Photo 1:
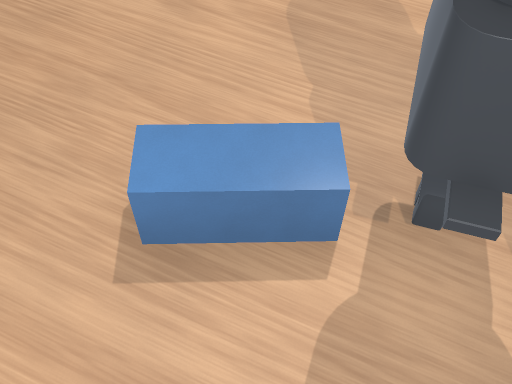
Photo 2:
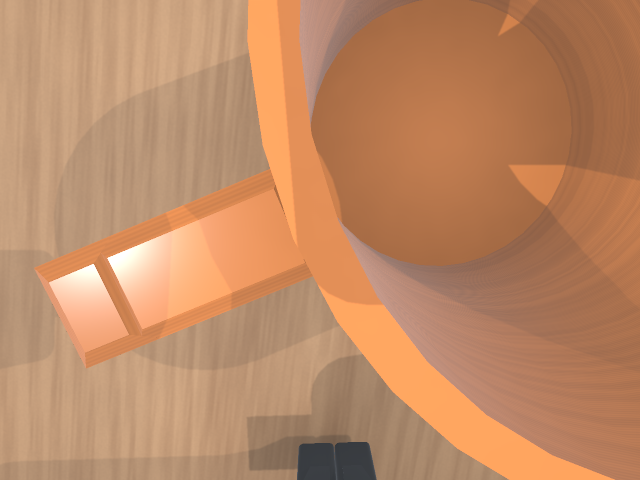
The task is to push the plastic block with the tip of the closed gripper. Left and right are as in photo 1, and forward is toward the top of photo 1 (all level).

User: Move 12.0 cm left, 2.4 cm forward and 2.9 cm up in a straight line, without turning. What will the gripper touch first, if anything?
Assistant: The plastic block
